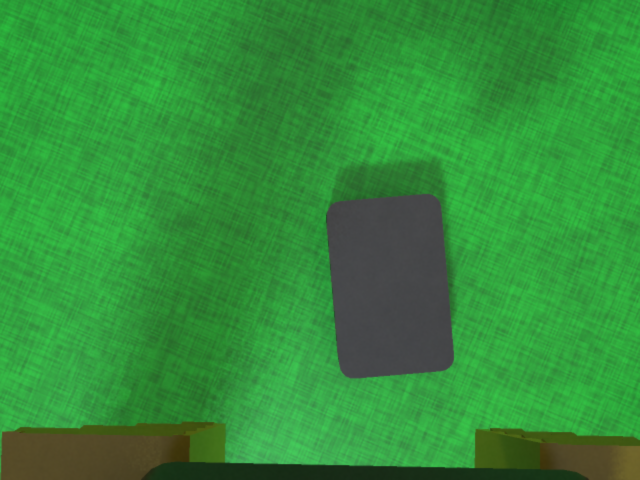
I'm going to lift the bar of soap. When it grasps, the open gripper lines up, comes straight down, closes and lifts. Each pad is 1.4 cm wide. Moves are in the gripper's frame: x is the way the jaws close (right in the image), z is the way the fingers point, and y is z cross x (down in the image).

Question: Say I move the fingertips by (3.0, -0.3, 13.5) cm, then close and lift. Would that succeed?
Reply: Yes.

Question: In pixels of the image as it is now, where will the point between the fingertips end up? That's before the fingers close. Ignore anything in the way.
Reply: (391, 348)

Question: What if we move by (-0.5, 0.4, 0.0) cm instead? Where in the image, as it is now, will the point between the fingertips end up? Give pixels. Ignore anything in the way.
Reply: (330, 466)

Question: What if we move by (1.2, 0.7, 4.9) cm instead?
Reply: (376, 420)

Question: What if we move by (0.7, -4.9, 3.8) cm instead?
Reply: (368, 265)

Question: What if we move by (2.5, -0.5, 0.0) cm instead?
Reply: (443, 437)

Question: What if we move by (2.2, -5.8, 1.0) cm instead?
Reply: (427, 238)
